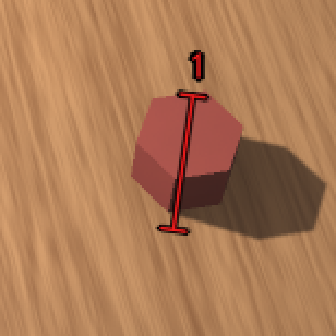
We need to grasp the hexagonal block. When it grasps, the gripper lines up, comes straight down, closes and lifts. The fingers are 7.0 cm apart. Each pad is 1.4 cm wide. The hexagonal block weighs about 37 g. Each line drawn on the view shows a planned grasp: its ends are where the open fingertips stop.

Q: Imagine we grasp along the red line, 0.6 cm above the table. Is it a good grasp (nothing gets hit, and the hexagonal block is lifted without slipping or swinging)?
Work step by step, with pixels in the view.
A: Open fingertips: (173, 229) and (192, 95)
Way in: clear.
The fingers overlap it by 2.3 cm from their tips.
Width at the pads: 4.6 cm
Once gripped, the pads press on it head-on.
Weight: about 37 g
Center of mass: (186, 151), 0.1 cm horizontally from the middle of where it's gripped
The pads can hold that.
Answer: Yes
